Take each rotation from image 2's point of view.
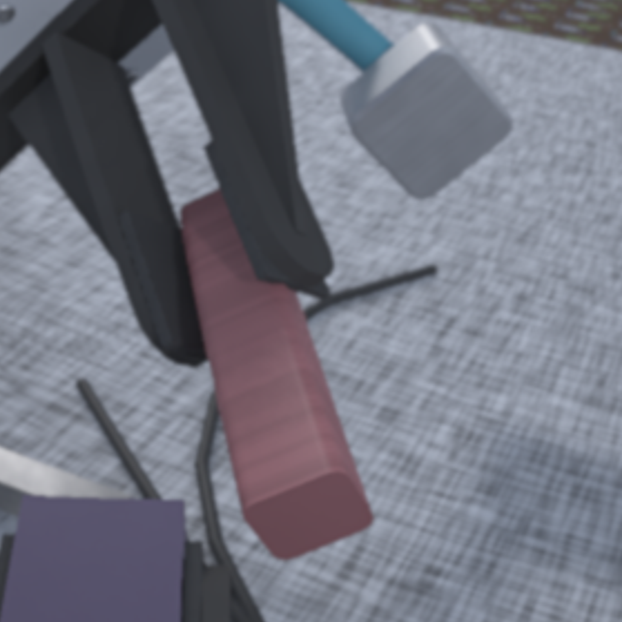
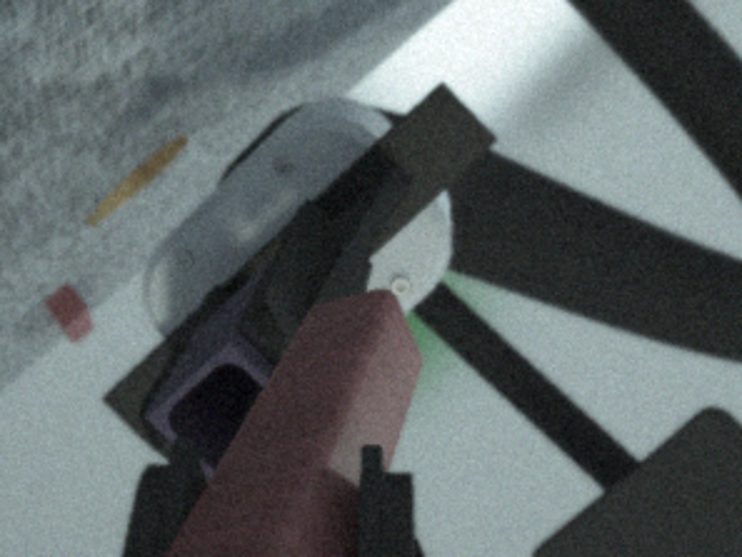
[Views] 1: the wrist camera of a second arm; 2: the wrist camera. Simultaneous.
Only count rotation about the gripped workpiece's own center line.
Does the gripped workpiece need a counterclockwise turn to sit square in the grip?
no
